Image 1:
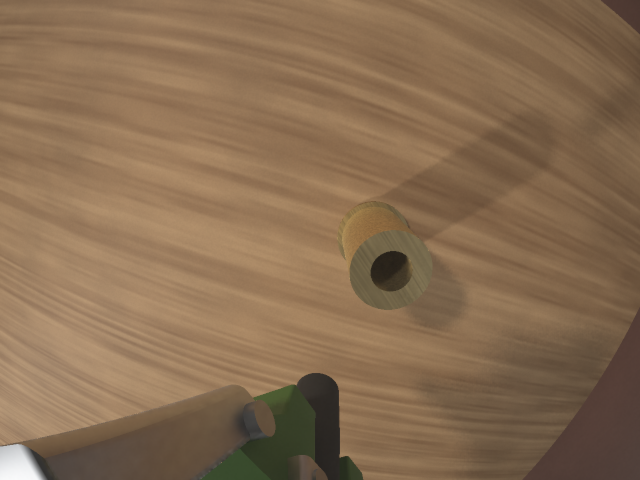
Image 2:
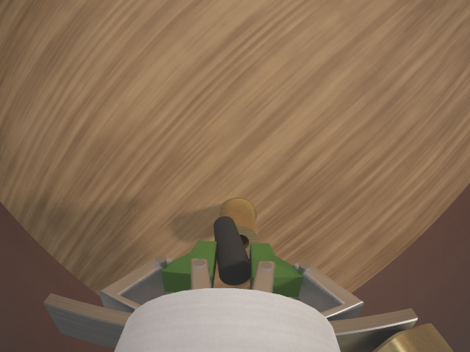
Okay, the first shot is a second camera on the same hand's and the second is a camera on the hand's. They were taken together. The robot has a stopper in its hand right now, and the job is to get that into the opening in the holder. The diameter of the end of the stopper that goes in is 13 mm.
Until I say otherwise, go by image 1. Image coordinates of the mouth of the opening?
(391, 271)
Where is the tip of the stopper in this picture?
(317, 391)
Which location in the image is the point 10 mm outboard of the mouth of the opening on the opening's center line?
(398, 283)
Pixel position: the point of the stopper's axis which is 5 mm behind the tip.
(315, 401)
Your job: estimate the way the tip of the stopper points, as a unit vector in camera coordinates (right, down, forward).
[0.08, -0.14, 0.99]
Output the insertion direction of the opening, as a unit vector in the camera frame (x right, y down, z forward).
[0.00, -0.27, 0.96]
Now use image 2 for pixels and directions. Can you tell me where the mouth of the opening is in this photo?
(239, 242)
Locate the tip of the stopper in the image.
(224, 225)
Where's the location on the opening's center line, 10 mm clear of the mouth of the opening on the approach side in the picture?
(239, 251)
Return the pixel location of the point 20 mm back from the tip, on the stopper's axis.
(229, 246)
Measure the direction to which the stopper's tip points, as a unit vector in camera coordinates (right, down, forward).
[-0.15, -0.32, 0.93]
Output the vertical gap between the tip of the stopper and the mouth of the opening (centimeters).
2.98 cm
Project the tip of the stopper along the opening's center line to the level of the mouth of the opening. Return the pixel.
(225, 202)
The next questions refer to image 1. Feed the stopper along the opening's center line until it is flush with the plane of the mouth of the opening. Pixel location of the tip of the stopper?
(318, 334)
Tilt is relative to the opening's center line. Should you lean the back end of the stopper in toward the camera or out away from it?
away
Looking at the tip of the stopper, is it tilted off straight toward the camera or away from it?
Away
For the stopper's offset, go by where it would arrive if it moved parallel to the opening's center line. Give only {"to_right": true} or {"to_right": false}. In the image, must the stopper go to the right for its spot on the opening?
{"to_right": true}
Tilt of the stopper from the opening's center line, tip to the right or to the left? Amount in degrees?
Right, 2°
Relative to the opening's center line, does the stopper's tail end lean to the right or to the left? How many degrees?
Left, 2°
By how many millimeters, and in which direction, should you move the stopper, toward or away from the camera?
17.3 mm toward the camera
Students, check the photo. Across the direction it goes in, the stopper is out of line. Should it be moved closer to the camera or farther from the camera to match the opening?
Closer
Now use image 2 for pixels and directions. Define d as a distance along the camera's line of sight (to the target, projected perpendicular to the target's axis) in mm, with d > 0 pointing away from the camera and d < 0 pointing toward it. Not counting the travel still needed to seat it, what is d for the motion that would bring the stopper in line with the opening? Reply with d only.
31.3
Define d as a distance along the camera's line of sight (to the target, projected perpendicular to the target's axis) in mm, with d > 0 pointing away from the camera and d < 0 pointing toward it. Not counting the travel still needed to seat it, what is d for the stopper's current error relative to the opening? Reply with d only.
-31.3
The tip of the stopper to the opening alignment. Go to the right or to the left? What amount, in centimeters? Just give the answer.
Right, 0.90 cm
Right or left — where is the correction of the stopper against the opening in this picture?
Right
